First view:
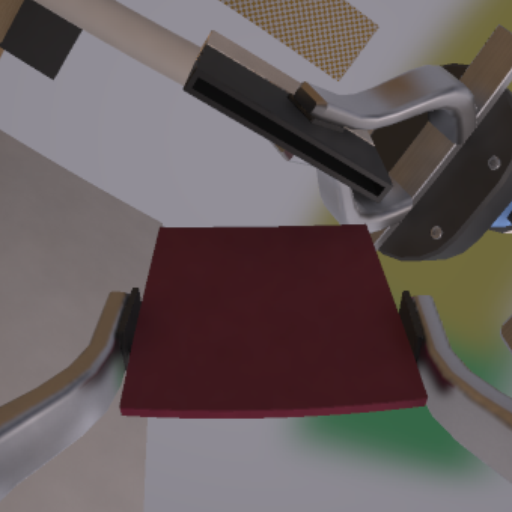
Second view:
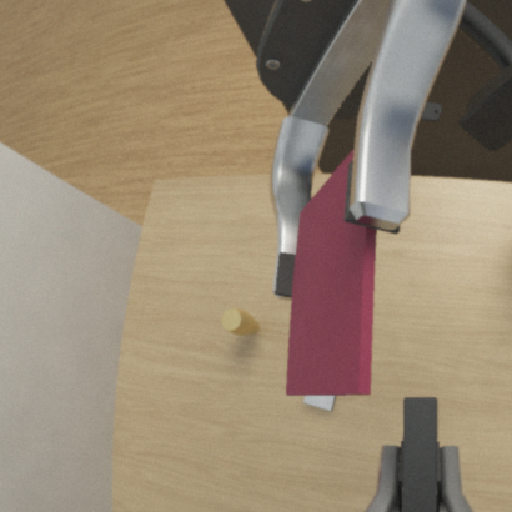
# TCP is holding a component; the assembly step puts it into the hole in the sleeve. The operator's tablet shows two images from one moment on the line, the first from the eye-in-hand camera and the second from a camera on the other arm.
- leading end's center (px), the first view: (263, 230)
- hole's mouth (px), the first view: (293, 140)
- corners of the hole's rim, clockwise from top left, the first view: (198, 76), (385, 187), (378, 197), (191, 88)
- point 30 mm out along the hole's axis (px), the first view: (302, 201)
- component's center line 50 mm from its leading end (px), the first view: (273, 375)
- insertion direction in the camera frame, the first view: [-0.02, -0.39, 0.92]
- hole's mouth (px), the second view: (420, 402)
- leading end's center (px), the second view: (318, 395)
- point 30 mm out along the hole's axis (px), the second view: (421, 290)
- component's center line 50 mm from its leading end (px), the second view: (330, 207)
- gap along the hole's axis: 0.9 mm
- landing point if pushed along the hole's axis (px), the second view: (318, 399)
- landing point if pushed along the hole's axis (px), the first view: (263, 228)

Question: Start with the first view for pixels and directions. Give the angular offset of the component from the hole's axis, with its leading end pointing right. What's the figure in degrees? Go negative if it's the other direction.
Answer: -1

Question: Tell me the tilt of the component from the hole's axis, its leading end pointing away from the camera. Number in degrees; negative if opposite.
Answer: -1

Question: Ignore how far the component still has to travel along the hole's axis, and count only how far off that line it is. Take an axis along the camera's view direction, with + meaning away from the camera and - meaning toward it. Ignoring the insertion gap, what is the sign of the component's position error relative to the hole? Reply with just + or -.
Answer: +

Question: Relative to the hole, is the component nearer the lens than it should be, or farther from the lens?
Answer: Farther

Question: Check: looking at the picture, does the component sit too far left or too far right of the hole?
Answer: Too far left

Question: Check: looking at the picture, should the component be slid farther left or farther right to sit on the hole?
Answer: Farther right

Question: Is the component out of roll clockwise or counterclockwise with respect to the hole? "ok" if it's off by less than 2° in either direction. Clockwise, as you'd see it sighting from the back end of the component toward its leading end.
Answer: counterclockwise

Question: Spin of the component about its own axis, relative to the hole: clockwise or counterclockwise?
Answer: counterclockwise
